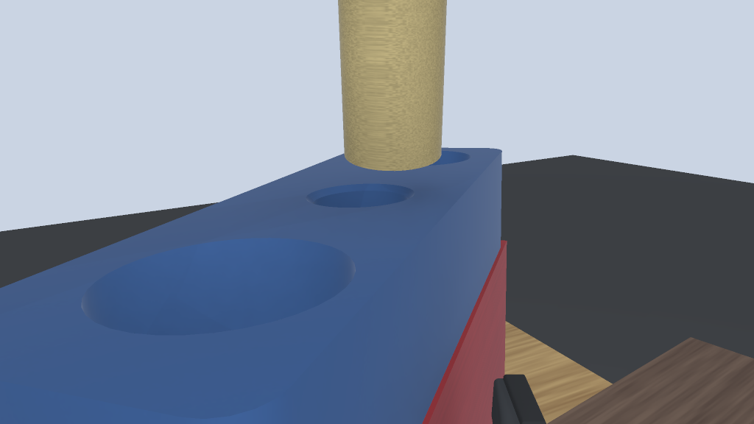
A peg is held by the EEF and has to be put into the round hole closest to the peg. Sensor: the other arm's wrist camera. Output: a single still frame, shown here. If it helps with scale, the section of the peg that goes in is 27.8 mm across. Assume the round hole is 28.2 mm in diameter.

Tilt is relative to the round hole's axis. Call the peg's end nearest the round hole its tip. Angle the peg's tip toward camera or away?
toward
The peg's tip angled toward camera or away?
away
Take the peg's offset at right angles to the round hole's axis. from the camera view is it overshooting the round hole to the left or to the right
to the right
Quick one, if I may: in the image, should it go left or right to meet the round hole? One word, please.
left
